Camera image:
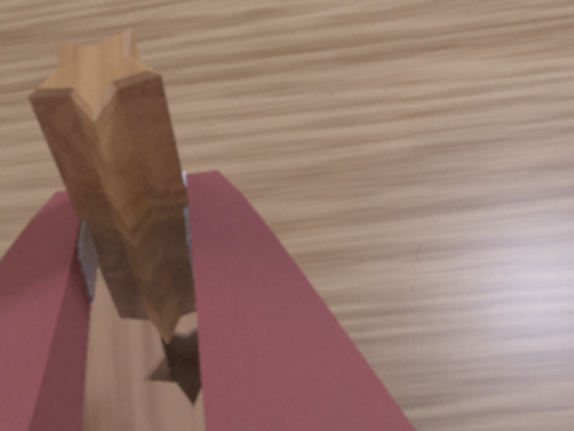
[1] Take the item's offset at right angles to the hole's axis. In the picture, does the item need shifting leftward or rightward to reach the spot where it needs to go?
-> It needs shifting rightward.
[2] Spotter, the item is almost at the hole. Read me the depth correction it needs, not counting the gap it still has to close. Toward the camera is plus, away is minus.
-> +4 mm
